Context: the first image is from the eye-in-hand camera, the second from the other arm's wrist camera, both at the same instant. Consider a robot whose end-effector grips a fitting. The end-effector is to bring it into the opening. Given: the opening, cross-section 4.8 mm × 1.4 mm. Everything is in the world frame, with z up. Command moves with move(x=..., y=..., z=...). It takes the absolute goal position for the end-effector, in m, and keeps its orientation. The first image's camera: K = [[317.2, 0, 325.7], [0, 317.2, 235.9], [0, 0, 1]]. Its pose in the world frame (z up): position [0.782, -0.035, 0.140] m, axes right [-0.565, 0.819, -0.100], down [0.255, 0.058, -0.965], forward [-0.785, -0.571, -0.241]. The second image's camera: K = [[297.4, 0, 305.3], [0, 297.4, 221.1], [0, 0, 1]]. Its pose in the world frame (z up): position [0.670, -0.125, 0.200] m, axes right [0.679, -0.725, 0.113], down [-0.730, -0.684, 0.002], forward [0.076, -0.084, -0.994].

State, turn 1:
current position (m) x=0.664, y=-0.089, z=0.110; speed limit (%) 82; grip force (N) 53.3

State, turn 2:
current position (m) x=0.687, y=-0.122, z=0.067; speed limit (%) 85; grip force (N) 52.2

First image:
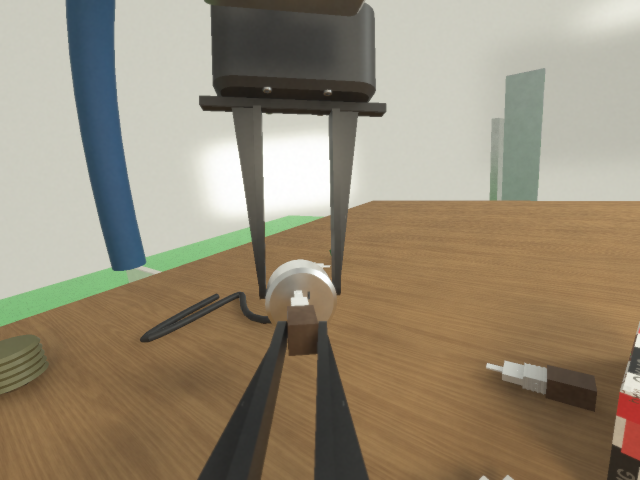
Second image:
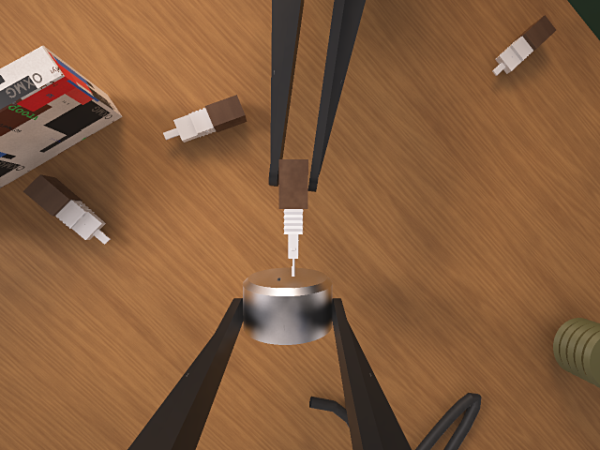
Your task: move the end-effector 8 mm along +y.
move(x=0.687, y=-0.114, z=0.067)

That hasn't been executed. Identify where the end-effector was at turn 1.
x=0.664, y=-0.089, z=0.110

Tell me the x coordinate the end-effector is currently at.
0.687 m
